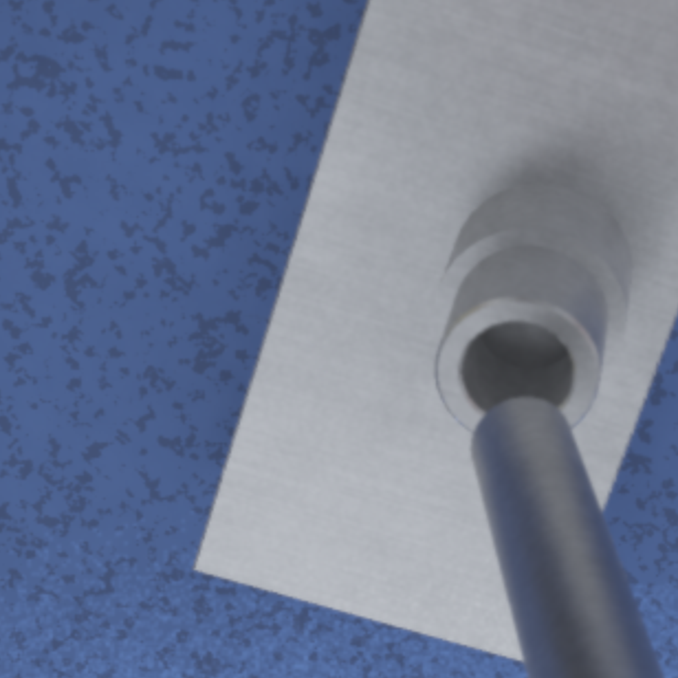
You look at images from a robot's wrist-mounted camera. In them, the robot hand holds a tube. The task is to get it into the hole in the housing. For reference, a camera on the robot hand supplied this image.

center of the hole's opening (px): [517, 374]
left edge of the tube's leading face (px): [471, 438]
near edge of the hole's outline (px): [528, 324]
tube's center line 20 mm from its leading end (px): [553, 544]
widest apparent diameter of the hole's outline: 112 px
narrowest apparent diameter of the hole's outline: 100 px
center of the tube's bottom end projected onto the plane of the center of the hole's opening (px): [532, 394]
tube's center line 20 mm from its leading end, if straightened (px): [498, 552]

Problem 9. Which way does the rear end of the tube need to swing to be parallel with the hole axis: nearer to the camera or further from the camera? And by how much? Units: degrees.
4° further

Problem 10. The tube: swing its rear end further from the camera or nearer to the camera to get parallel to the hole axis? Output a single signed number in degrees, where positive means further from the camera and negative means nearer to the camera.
4

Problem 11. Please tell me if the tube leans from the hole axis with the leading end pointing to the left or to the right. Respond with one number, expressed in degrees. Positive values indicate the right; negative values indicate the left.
-13

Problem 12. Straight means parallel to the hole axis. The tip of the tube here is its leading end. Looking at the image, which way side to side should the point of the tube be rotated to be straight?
Right

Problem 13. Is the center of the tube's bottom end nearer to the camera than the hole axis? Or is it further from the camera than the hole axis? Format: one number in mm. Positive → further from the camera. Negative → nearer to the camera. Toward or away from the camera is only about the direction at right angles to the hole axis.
1.9

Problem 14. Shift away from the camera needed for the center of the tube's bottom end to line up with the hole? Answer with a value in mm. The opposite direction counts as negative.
-1.9
